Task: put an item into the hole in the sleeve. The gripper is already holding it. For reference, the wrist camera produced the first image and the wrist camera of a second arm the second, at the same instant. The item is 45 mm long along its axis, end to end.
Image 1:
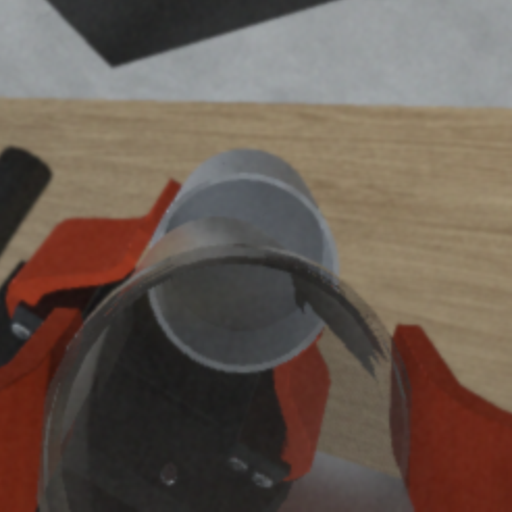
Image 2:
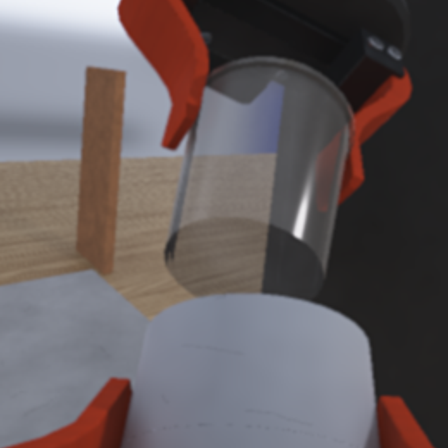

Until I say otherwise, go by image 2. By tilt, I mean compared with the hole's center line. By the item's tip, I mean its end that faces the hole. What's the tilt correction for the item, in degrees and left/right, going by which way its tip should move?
5.1° right

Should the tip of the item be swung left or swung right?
It should be swung right.

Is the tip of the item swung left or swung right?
It's swung left.

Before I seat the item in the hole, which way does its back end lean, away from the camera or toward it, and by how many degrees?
Away from the camera, by 3.2 degrees.

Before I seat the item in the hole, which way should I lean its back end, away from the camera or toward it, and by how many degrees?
Toward the camera, by 3.2 degrees.

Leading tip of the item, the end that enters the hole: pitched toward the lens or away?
Toward the lens

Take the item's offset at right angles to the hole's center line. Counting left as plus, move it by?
-4 mm

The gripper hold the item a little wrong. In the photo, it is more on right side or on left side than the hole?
Left side

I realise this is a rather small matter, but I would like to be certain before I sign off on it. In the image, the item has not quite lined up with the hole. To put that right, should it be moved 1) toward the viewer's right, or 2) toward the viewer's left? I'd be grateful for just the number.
1

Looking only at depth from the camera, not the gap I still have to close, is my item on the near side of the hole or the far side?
It's on the near side.

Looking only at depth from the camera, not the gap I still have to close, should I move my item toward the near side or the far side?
Toward the far side.
